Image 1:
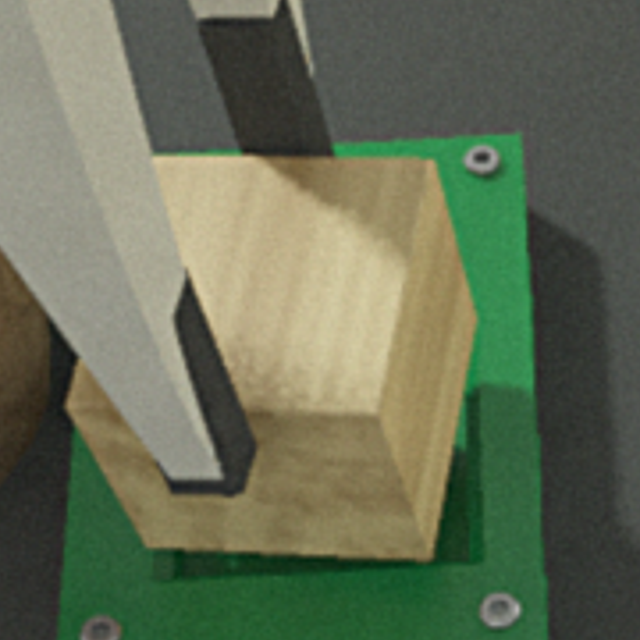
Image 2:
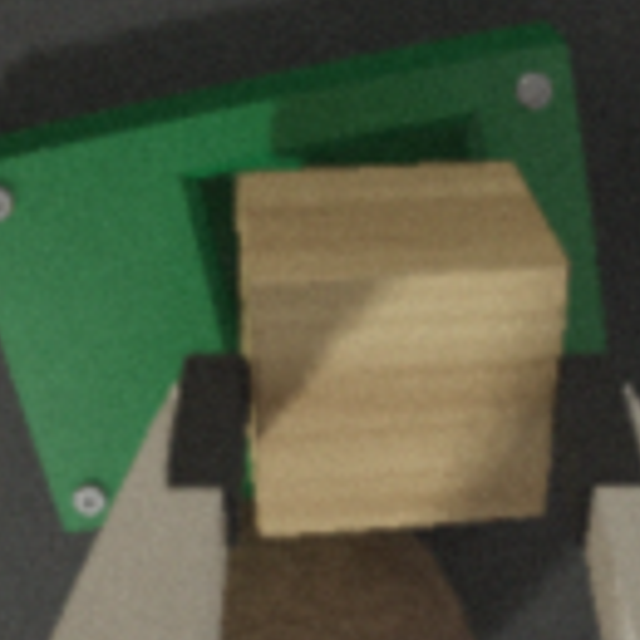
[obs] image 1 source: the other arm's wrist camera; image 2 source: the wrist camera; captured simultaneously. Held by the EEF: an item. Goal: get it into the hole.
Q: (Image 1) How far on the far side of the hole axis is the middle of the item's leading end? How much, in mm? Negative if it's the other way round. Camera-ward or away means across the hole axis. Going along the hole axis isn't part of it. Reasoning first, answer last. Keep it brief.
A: Image 1: leading end at [315, 432], hole at [319, 440]
Image 2: leading end at [374, 287], hole at [357, 278]
Let g be the gap along the axis, d the offset away from image 1's camera, and s the offset to the right in image 1
s ≈ -0.4 mm
In image 1 it looks 1.0 mm out along the axis: 0.63 g + 0.78 d = 1.0
In image 2 it looks 2.1 mm across the axis (right is positive): -0.98 d - 0.2 s = 2.1
Solving: g = 4.1 mm, d = -2.1 mm
=> -2.1
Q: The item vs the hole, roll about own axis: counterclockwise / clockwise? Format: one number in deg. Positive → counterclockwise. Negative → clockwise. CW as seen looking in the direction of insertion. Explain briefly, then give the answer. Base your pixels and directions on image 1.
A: Across its leading end, its midline runs from [178, 427] to [454, 437]
Matched to the hole, that would run from [175, 449] to [456, 415]
So it's rolled about 11° clockwise
=> -11
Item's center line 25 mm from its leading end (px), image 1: [262, 304]
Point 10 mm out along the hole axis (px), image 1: [308, 389]
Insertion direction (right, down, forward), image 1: [0.03, 0.47, 0.88]
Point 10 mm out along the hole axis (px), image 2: [362, 308]
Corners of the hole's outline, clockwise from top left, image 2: [196, 182], [467, 127], [506, 368], [255, 419]
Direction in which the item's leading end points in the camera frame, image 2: [-0.12, -0.51, 0.85]
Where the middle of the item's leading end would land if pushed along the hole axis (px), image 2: [371, 275]
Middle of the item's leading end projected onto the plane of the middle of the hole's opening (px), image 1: [319, 453]
